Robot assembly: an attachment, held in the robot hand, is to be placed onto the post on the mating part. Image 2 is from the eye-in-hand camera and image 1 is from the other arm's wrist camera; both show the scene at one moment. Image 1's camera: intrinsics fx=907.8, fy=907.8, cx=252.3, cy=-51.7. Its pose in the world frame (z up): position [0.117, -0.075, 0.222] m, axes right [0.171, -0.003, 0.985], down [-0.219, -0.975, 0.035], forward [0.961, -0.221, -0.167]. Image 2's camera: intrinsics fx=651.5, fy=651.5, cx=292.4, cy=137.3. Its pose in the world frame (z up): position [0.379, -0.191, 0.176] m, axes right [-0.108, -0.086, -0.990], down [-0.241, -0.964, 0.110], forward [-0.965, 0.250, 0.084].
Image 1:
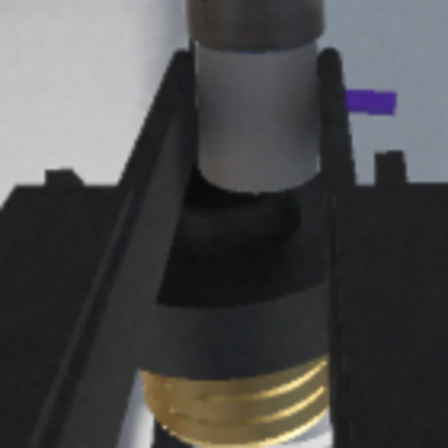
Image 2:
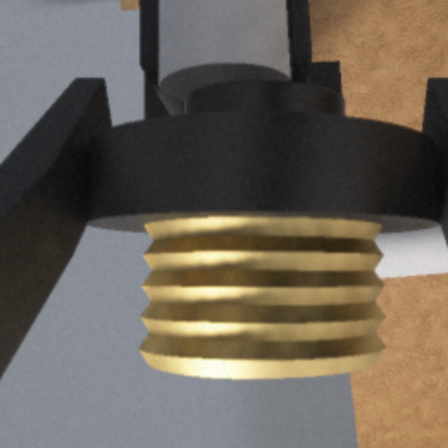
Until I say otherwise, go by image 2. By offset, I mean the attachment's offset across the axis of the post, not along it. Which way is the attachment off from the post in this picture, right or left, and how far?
Right, 7 mm

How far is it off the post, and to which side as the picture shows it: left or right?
7 mm to the right

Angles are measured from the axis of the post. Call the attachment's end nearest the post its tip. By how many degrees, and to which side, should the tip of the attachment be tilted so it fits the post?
3° to the left

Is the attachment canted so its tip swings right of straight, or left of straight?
Right

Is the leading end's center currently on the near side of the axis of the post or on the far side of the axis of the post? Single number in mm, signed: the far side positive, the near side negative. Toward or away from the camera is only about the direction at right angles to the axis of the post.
+1

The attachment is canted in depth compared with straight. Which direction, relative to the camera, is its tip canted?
Toward the camera
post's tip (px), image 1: (259, 164)
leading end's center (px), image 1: (224, 181)
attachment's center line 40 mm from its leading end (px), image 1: (242, 372)
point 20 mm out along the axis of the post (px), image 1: (262, 259)
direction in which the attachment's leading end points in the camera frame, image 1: [-0.08, -0.98, -0.17]
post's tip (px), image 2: (226, 86)
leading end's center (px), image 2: (265, 102)
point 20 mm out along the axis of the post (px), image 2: (229, 200)
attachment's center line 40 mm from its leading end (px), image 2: (263, 341)
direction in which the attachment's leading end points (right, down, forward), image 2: [0.00, -0.98, 0.20]
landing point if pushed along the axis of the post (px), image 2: (264, 85)
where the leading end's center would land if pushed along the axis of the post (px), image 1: (224, 166)

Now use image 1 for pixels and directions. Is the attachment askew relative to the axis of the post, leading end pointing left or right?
left

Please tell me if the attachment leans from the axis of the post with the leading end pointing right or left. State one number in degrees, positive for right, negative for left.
-3
